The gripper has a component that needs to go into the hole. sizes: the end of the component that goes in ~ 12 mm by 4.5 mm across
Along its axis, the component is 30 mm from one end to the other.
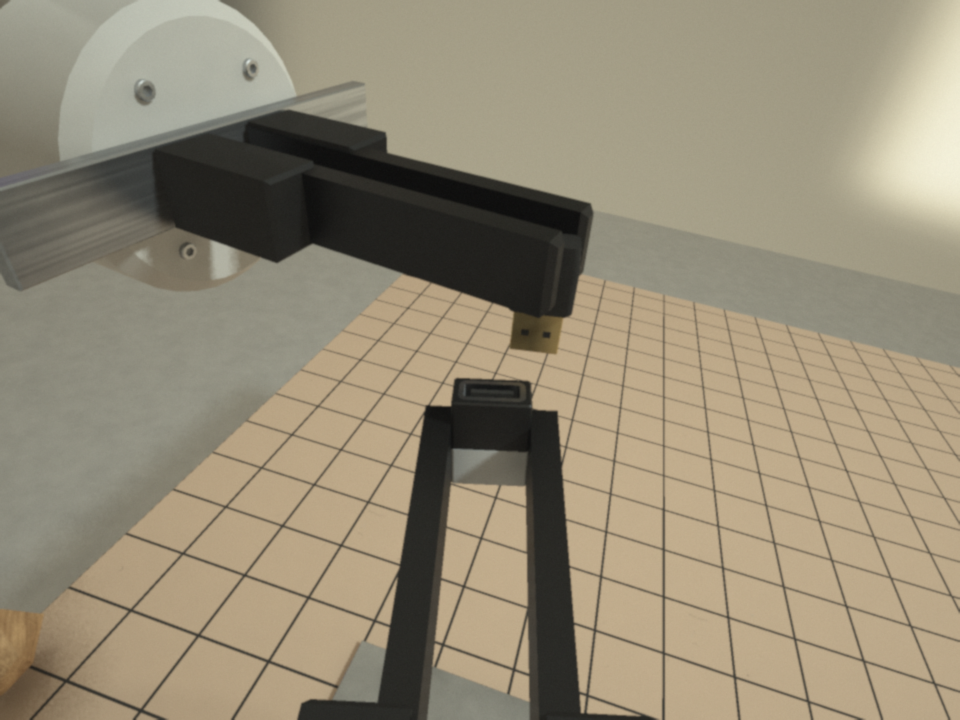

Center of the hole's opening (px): [492, 391]
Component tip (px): [533, 347]
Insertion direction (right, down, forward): [-0.03, 0.85, 0.53]
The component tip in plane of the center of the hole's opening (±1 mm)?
Yes
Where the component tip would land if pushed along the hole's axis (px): [533, 349]
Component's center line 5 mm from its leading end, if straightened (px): [534, 329]
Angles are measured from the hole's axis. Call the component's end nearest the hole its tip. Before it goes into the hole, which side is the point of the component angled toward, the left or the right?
It's angled toward the left.
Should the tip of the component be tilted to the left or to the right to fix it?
The tip should be tilted to the right.
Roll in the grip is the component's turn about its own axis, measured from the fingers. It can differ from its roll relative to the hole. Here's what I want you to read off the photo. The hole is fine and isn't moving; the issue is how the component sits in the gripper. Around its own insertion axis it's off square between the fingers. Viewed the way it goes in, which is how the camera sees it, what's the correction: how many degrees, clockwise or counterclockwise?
22 degrees clockwise
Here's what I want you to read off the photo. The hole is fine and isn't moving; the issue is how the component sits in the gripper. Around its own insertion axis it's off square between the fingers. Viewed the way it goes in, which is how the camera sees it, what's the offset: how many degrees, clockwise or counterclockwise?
22 degrees counterclockwise
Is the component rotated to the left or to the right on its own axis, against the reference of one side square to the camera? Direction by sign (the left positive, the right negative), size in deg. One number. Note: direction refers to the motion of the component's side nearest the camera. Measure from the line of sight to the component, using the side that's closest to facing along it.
-2
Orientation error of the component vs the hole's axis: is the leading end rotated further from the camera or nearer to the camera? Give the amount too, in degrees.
Further, 5°
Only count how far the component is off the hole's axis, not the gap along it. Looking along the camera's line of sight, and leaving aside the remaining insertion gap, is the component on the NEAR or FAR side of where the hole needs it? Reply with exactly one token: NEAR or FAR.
FAR
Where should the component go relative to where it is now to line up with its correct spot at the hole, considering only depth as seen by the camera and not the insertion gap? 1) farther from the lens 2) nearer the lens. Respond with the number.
2
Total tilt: 6°
